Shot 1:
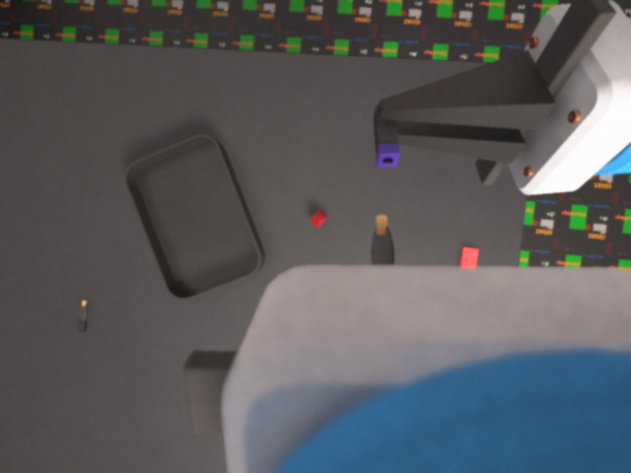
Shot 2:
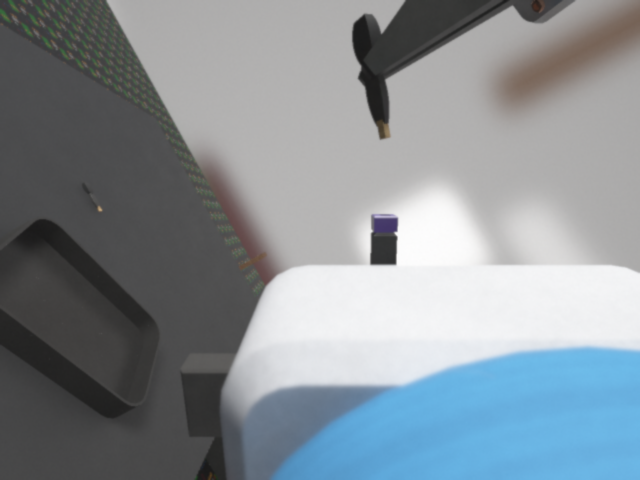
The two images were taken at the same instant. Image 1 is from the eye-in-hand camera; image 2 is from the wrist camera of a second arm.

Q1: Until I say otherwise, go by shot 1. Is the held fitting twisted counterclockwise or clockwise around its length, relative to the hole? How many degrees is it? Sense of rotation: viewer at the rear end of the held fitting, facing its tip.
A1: 31 deg counterclockwise

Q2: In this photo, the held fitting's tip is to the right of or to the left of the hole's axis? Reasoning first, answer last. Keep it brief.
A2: Tip at (381, 216), hole at (387, 161)
Gap along the axis ≈ 26.7 mm
Pushed straight in, it lands at (377, 160)
Its miss has a component of 10.1 px left
Scale that way ≈ 2.45 px/mm
Offset = 10.1 / 2.45 = 4.1 mm
=> left

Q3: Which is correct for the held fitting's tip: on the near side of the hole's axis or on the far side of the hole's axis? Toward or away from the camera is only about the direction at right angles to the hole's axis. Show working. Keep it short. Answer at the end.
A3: Shot 1: tip at (381, 216), hole at (387, 161)
Shot 2: tip at (385, 138), hole at (384, 215)
Let g be the gap along the axis, d the offset away from shot 1's camera, and s the offset to the right in shot 1
s ≈ -4.1 mm
In shot 1 it looks 20.4 mm out along the axis: 0.79 g + 0.62 d + 0.01 s = 20.4
In shot 2 it looks -0.5 mm across the axis (right is positive): -0.94 d + 0.35 s = -0.5
Solving: g = 26.7 mm, d = -1.0 mm
=> near side

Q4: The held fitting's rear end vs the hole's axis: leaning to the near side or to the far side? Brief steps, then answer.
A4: Tip at (381, 216)
10 mm back along its center line: (382, 241)
If it were straight, that would be at (383, 239)
The difference has a component of 2.5 px to the far side
At about 1.16 px/mm, that's 2.5 / 1.16 = 2.2 mm
Its rear end leans asin(2.2 / 10) = 13° that way, so its tip points to the near side
=> far side
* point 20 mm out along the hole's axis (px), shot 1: (391, 201)
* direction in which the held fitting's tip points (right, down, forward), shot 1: [0.01, -0.97, 0.23]
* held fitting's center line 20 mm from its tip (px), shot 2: (374, 79)
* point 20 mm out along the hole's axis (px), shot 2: (386, 157)
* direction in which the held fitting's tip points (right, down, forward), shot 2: [0.22, 0.96, 0.17]
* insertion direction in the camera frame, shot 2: [0.00, 0.98, 0.18]
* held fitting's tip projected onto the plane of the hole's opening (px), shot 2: (383, 213)

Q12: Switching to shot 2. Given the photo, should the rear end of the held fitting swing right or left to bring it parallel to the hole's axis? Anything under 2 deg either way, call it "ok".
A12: right
